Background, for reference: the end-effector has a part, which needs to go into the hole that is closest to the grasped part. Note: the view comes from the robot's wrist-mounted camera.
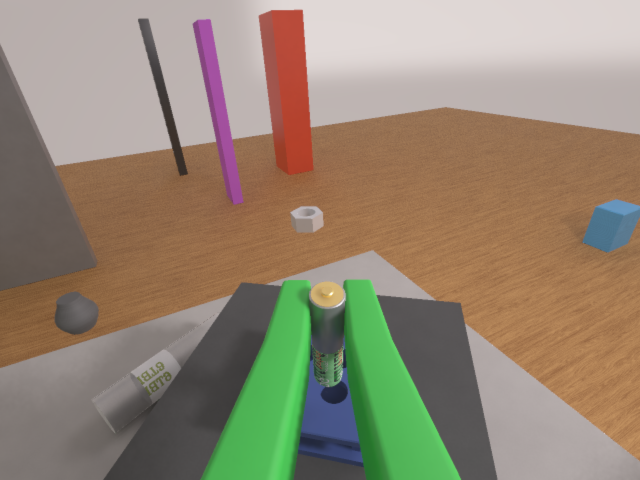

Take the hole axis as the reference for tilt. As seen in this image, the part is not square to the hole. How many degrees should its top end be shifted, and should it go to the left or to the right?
2 degrees, to the left
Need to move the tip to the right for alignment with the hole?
Yes
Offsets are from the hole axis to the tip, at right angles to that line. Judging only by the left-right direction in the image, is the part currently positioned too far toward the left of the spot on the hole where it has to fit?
Yes
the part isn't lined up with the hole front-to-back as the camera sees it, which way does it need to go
back, away from the camera
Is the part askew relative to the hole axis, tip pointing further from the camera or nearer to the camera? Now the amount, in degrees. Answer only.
10° further
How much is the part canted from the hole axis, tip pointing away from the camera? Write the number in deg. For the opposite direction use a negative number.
10
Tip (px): (328, 373)
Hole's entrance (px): (334, 391)
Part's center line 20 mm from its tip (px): (327, 342)
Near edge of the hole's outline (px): (334, 403)
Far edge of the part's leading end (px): (327, 361)
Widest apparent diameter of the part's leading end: 27 px
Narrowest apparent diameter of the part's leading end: 25 px
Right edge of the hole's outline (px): (347, 390)
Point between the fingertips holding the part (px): (327, 301)
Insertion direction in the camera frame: [0.06, 0.87, 0.49]
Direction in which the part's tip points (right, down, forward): [0.02, 0.77, 0.63]
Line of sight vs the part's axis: 29°
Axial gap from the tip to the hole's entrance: 12 mm
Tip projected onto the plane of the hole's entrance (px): (329, 394)
